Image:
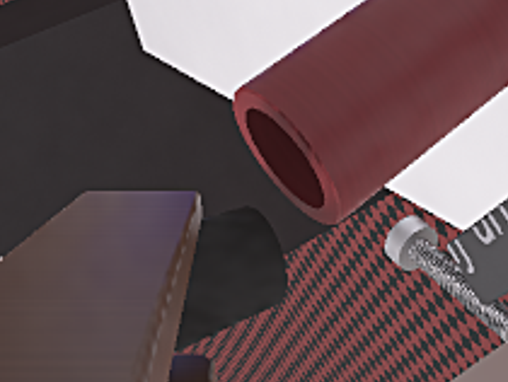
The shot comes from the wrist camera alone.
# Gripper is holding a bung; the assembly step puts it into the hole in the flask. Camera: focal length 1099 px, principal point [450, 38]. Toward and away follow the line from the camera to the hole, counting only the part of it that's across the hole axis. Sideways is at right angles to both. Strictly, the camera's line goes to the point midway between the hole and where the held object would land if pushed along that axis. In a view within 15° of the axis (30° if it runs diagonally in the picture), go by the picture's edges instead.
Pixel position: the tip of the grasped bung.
[260, 255]
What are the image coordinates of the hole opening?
[284, 158]
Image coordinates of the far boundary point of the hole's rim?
[271, 170]
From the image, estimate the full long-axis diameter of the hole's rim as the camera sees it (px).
123 px
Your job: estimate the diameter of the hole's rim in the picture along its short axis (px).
36 px
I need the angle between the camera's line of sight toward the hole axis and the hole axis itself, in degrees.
73°
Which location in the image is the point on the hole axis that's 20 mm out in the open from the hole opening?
[175, 240]
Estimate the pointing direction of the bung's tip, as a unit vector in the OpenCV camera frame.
[0.77, -0.22, 0.60]
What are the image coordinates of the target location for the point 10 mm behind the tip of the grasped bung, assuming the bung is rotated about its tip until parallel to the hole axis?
[209, 296]
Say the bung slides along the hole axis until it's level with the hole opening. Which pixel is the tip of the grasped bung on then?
[302, 221]
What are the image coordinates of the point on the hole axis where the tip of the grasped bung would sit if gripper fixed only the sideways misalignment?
[238, 193]
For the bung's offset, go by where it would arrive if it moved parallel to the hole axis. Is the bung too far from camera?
Yes
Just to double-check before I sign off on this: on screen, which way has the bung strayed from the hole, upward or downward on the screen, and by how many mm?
Downward, 9.6 mm
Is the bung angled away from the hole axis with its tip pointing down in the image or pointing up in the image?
down
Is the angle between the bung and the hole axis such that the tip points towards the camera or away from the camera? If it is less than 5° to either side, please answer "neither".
away
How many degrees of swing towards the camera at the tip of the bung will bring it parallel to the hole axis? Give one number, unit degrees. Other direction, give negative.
12
